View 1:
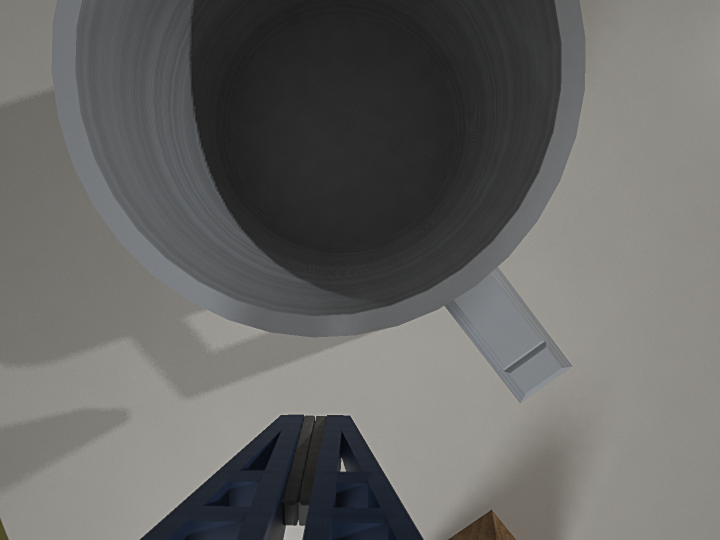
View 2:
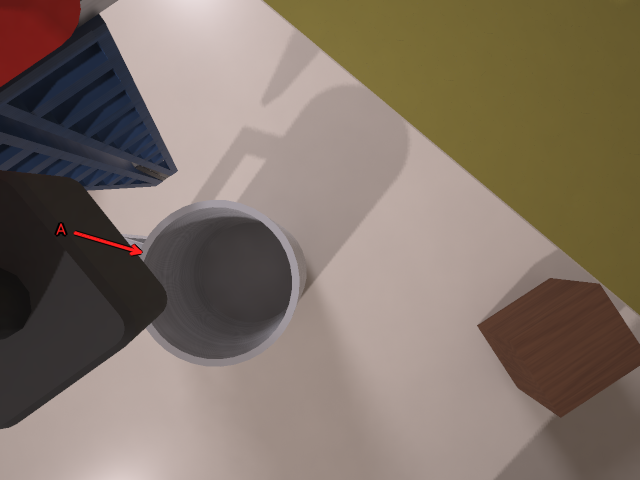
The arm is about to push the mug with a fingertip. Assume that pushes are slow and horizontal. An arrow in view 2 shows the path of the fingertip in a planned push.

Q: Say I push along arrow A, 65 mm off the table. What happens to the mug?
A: It slides along with almost no turn.
